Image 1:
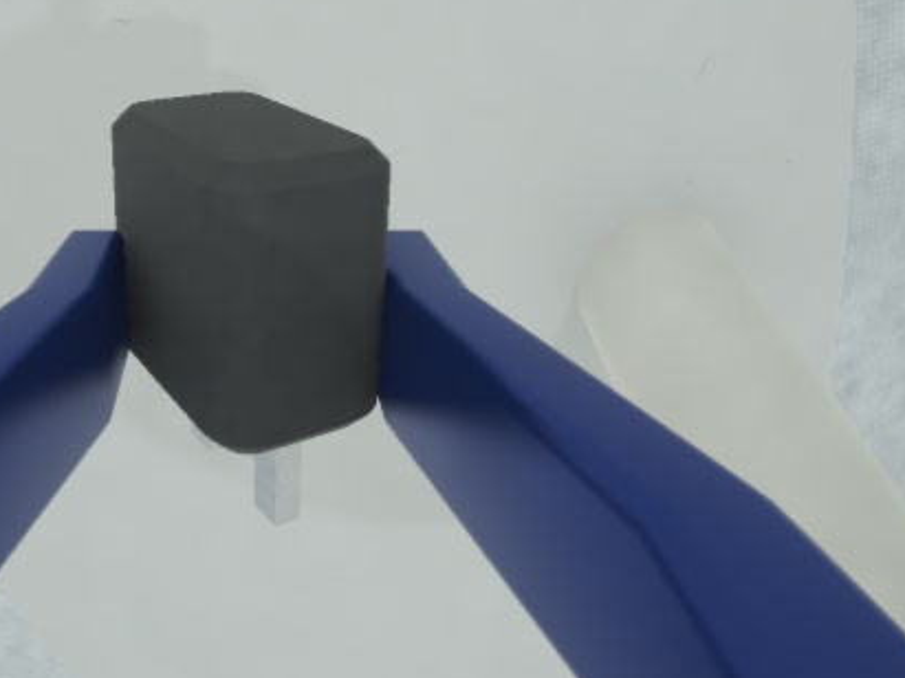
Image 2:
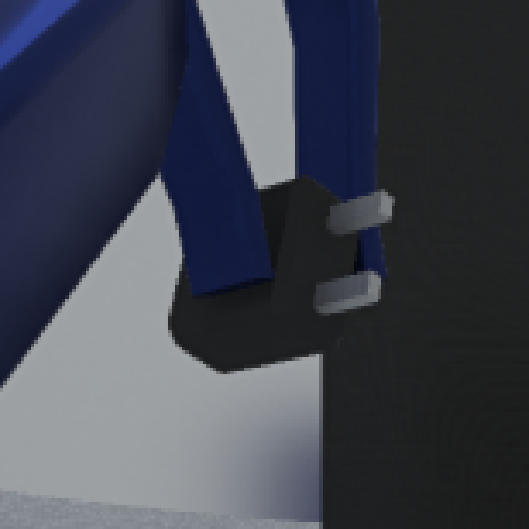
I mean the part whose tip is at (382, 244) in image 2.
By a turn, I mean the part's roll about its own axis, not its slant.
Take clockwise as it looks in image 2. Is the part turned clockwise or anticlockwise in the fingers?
Clockwise

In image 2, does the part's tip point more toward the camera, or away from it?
Toward

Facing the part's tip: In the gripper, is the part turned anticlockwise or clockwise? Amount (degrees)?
28° clockwise
